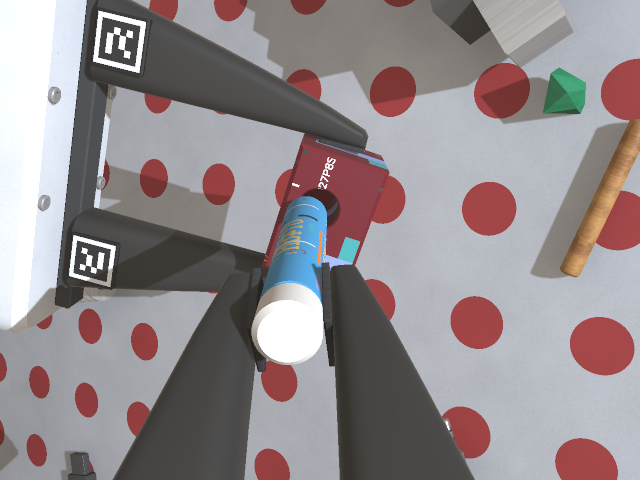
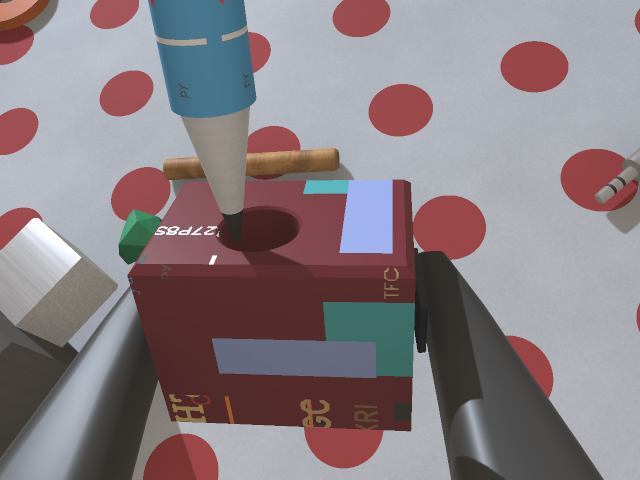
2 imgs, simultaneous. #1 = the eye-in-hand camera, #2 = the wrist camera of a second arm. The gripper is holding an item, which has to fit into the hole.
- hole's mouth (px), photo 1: (318, 209)
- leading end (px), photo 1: (309, 197)
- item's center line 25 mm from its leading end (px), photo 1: (305, 220)
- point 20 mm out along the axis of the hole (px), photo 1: (316, 228)
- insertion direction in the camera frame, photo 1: [0.02, -0.30, 0.95]
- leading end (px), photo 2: (237, 239)
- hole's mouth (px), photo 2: (259, 227)
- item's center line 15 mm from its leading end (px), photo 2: (221, 145)
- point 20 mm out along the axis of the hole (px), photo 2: (240, 100)
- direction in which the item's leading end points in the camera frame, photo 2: [0.06, 0.84, 0.54]
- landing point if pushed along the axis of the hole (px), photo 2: (237, 240)
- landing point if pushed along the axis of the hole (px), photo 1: (309, 197)
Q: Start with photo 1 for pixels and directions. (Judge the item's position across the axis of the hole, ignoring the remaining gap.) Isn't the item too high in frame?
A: Yes
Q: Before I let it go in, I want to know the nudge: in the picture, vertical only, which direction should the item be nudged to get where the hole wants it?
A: Down
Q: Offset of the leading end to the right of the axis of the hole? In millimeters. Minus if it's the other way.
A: -2.6
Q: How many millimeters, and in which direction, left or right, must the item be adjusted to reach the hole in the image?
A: 2.6 mm, right
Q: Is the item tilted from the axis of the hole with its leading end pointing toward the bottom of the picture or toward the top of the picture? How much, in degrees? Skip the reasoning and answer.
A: 0°
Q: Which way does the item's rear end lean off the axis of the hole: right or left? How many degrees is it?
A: 0°
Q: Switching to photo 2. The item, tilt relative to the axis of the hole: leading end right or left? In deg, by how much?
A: 0°
